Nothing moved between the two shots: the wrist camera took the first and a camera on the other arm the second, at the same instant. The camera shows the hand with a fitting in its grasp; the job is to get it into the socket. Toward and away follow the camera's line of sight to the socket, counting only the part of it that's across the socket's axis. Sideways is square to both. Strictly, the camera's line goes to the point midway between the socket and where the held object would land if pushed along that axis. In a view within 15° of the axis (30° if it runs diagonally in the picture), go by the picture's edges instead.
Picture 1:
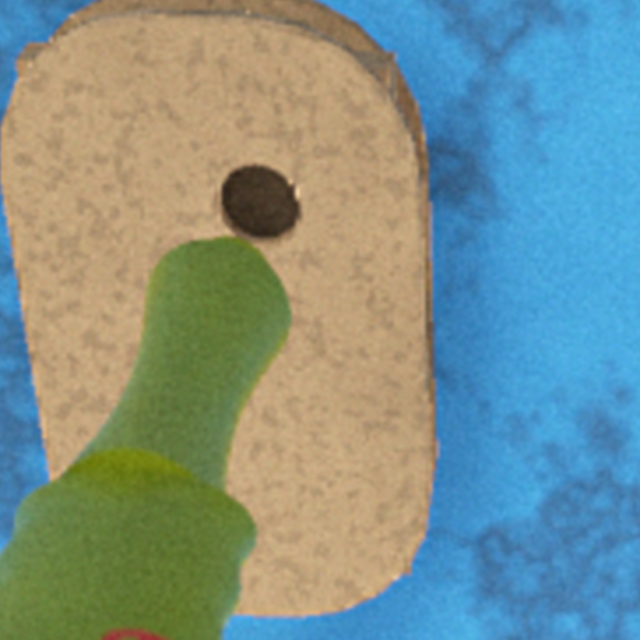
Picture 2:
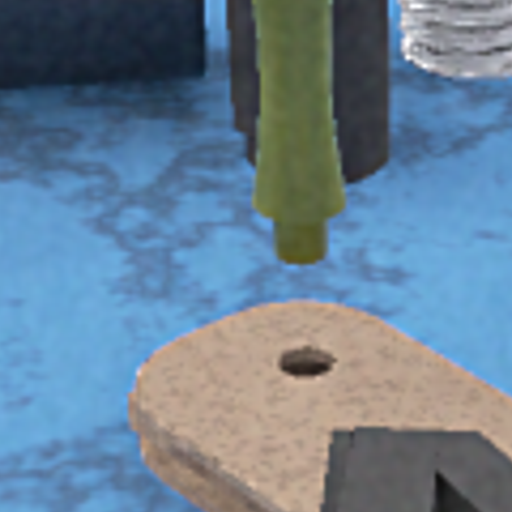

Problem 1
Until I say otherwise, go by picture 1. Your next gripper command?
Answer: It's lined up and straight, so slide it straight in.
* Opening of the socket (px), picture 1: (257, 207)
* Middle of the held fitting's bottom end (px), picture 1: (231, 274)
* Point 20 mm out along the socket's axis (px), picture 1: (214, 323)
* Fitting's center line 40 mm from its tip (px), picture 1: (113, 590)
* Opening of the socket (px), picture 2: (306, 361)
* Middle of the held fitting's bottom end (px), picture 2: (301, 252)
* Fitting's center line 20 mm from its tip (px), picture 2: (294, 63)
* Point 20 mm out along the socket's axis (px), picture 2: (299, 184)
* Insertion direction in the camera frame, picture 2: [-0.03, 0.77, 0.63]
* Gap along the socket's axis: 0.012 m
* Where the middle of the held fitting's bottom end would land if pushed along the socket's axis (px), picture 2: (305, 360)
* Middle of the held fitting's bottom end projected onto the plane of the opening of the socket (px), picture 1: (257, 205)
